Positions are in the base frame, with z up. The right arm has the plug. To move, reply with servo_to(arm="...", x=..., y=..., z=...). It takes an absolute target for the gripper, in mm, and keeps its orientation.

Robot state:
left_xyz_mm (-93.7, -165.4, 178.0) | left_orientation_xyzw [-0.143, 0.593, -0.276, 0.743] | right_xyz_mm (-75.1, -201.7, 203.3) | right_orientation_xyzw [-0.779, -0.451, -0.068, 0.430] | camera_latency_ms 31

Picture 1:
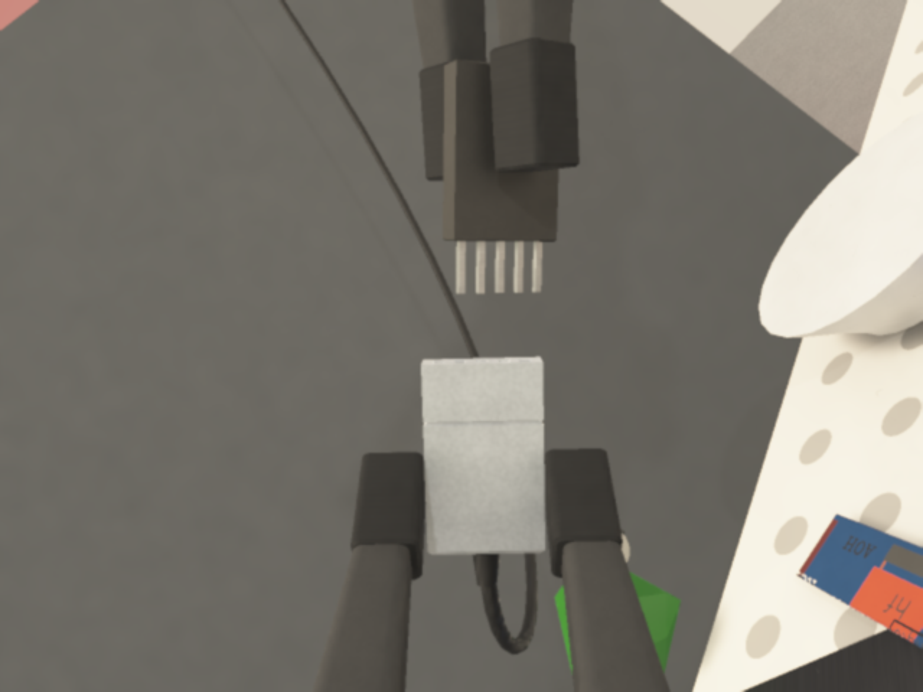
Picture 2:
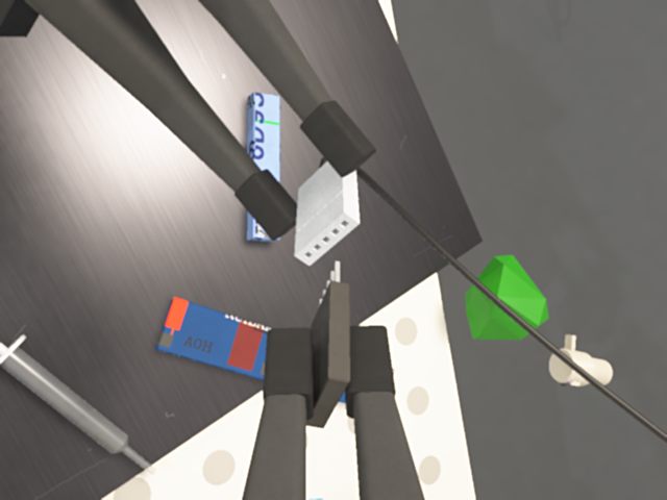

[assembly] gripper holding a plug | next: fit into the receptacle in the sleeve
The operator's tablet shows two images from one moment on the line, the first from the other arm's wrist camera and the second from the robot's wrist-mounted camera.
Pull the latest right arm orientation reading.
[-0.779, -0.451, -0.068, 0.430]
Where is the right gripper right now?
(-75.1, -201.7, 203.3)
